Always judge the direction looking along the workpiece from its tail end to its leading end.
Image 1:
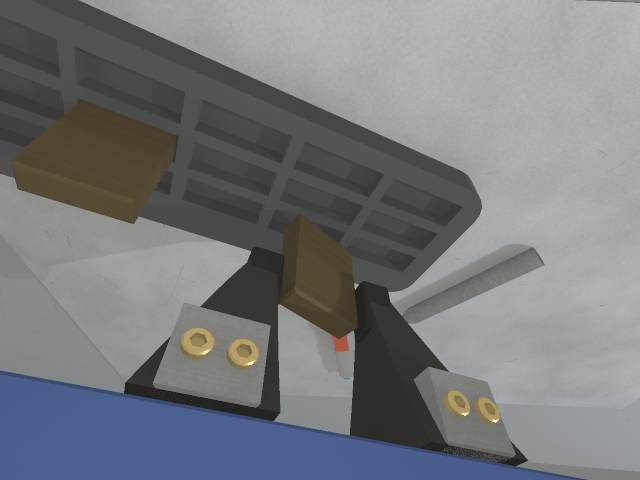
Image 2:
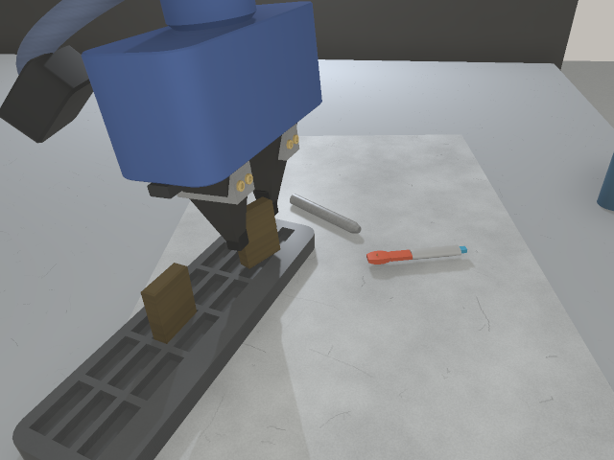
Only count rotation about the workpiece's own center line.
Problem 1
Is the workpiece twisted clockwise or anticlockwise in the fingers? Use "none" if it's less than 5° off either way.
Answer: Clockwise
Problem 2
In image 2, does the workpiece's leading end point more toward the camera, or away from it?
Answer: Away
